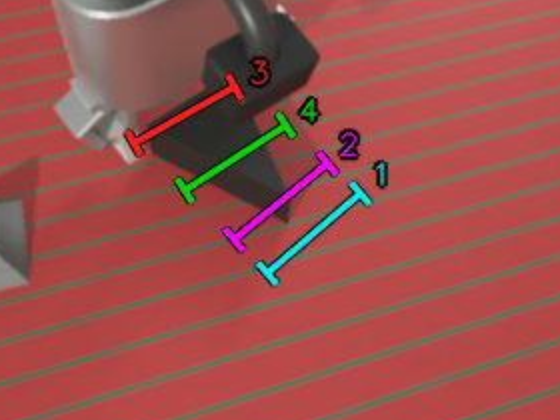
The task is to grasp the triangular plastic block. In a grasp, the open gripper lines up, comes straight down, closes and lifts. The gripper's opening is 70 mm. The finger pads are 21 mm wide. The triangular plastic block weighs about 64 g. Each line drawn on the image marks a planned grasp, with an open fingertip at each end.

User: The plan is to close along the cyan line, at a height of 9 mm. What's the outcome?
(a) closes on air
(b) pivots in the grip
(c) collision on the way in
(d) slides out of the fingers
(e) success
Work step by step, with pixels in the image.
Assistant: Open fingertips: (267, 273) and (360, 193)
Way in: clear.
Between the pads: nothing. They close 6 mm to the side of it.
Answer: a
